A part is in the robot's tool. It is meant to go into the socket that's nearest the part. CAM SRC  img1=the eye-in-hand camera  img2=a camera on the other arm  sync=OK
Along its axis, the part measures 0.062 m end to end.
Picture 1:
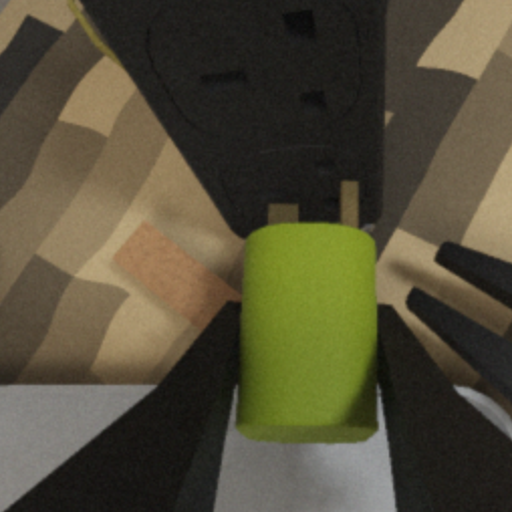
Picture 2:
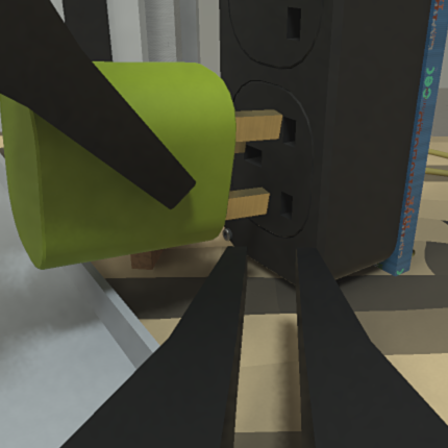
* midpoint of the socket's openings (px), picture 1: (296, 190)
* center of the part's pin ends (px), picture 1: (311, 207)
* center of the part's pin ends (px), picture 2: (253, 150)
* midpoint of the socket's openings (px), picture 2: (267, 161)
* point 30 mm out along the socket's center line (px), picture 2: (180, 180)
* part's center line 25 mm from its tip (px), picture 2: (171, 157)
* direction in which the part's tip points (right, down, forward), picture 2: [0.83, -0.19, 0.53]
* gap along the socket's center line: 8.7 mm
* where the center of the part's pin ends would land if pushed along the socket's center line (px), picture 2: (277, 145)
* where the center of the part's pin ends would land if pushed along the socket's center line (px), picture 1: (308, 178)

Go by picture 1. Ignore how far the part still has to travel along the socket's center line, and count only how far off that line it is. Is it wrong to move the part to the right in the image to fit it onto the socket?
Yes

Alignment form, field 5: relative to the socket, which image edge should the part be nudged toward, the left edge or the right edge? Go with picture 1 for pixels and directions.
Left edge

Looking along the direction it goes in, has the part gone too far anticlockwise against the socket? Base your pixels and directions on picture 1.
No

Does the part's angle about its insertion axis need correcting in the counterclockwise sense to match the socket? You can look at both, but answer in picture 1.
Yes.

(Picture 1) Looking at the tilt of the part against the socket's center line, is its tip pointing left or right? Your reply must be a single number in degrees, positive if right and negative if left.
5

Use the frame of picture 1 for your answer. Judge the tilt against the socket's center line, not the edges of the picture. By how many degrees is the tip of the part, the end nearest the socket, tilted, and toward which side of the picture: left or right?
5° to the right

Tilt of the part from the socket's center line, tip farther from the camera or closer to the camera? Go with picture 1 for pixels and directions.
farther

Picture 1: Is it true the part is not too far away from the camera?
Yes

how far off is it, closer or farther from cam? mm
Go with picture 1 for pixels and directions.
closer, 6.4 mm
